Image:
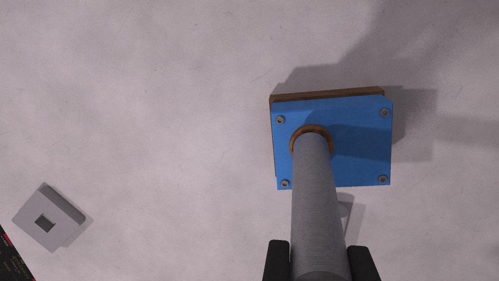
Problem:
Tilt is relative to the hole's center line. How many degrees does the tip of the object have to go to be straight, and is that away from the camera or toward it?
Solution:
6.1°, away from the camera

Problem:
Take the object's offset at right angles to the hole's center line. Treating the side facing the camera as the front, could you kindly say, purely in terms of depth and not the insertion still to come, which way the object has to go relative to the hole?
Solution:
Toward the back

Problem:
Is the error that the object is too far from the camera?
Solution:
No

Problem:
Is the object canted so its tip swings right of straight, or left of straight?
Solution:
Right

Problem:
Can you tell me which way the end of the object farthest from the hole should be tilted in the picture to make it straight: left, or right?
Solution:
Right

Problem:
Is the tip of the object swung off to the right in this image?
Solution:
Yes.
